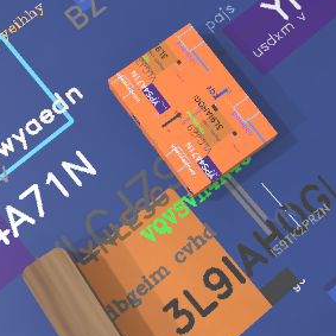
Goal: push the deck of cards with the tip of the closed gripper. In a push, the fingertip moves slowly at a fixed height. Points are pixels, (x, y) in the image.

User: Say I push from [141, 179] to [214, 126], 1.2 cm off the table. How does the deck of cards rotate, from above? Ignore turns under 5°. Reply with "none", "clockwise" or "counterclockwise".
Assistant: counterclockwise

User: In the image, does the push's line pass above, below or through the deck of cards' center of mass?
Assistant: Below it

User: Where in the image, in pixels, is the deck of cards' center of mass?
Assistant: [191, 110]

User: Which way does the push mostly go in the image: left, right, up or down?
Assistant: right
